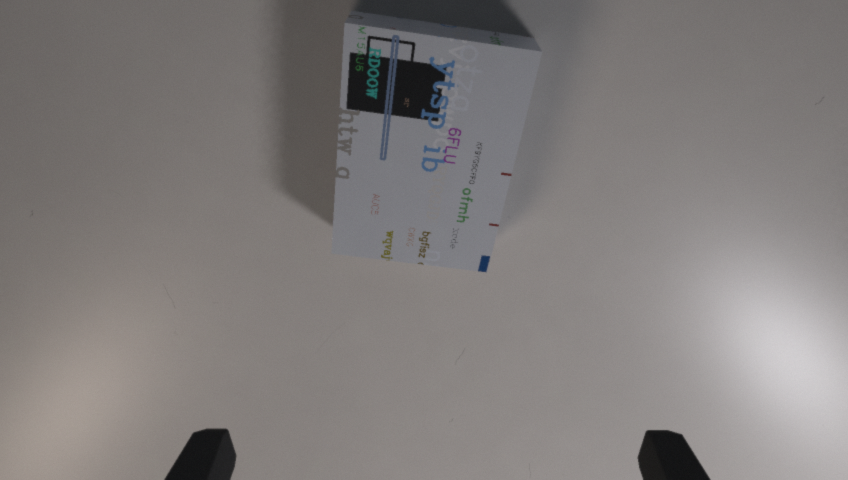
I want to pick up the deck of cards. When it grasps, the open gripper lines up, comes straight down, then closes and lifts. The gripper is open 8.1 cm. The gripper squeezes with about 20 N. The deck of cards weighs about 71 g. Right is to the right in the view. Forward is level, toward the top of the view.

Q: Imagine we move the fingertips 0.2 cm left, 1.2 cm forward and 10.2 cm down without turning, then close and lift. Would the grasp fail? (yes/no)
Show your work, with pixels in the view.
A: Open fingertips: (308, 163) and (548, 162)
Their height above the table: 2.1 cm
Way in: clear.
Between the pads: nothing. They close 0.4 cm short of it.
Answer: yes

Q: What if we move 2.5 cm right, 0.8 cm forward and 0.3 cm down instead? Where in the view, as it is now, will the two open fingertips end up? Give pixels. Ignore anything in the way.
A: (358, 405) and (776, 406)

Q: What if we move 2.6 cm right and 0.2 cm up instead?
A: (359, 455) and (778, 457)
